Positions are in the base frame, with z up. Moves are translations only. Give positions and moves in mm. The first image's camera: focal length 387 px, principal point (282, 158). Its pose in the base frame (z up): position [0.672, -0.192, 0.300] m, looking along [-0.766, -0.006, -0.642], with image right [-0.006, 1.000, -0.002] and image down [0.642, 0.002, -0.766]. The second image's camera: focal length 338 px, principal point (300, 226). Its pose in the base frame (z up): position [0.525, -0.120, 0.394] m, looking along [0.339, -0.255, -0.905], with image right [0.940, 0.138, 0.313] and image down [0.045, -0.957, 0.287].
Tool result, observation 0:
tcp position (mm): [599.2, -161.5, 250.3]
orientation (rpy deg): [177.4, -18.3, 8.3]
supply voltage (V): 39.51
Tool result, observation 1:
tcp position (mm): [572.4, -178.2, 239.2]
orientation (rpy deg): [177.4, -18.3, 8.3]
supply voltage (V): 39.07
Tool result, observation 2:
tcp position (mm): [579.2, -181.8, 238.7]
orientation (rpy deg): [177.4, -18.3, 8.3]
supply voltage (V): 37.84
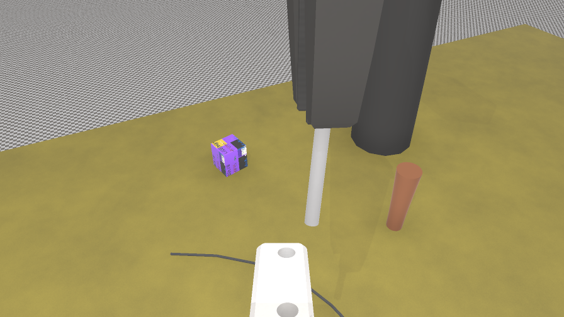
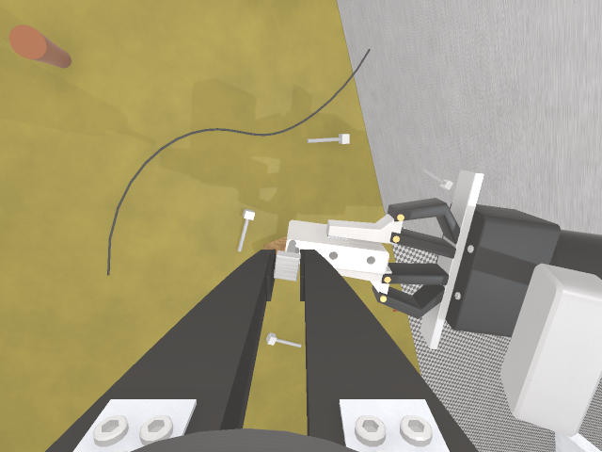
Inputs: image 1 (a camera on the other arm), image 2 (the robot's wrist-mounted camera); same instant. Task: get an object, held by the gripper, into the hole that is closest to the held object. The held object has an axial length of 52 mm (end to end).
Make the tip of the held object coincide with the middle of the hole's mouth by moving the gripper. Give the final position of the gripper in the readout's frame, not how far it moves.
[584.7, -189.6, 230.9]
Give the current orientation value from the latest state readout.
[177.4, -18.3, 8.3]
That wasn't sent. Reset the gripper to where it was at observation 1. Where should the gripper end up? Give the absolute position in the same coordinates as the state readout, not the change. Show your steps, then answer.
Now at [579.2, -181.8, 238.7]
Move by [-6.8, 3.6, 0.5]
x: 579.2 - 6.8 = 572.4
y: -181.8 + 3.6 = -178.2
z: 238.7 + 0.5 = 239.2
=> [572.4, -178.2, 239.2]
